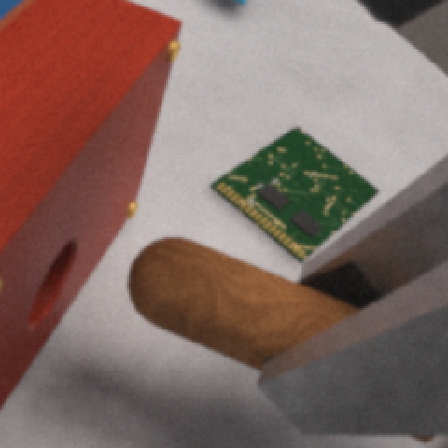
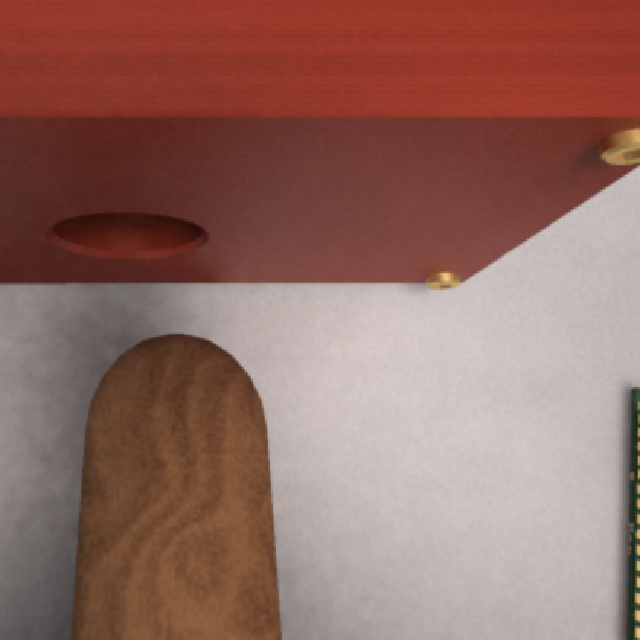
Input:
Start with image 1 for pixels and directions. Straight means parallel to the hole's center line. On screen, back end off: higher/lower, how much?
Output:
Higher, 4°
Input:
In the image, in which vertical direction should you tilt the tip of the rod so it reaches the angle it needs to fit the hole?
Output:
Up
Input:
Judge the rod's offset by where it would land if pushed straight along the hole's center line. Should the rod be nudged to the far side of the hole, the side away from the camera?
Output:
Yes
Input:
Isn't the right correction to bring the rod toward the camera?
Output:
No
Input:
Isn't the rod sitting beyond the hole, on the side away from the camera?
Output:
No
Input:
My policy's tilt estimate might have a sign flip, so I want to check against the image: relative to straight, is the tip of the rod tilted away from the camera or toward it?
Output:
The tip is tilted away from the camera.
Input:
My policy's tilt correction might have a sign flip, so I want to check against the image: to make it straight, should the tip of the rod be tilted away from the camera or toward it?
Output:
The tip should be tilted toward the camera.
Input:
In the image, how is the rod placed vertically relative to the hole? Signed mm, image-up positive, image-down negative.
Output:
+11 mm
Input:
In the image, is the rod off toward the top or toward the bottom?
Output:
Top
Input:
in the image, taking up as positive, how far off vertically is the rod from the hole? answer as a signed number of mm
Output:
+11 mm
